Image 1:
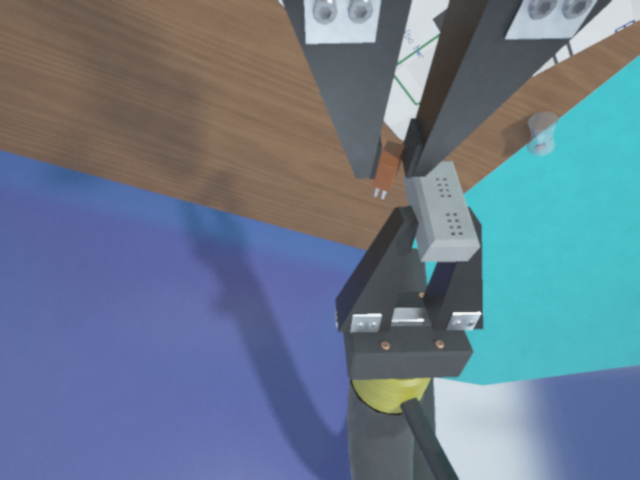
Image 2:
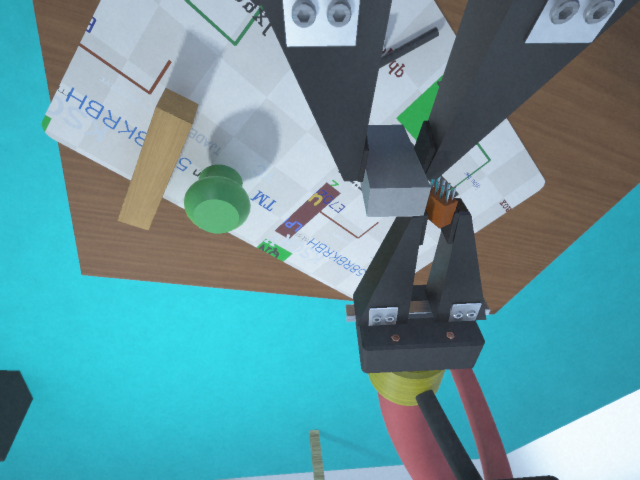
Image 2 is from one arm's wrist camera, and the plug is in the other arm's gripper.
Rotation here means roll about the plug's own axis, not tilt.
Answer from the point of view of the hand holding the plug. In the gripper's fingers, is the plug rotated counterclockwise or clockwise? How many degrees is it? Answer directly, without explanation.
26.4° clockwise
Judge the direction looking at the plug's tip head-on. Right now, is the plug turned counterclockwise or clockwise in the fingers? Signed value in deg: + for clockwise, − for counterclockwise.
-26.4
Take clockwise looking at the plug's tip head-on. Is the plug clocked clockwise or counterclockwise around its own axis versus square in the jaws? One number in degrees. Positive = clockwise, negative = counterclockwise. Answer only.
-26.4
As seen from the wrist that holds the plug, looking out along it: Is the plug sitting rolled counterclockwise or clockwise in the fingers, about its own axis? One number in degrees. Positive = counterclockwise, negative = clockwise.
-26.4
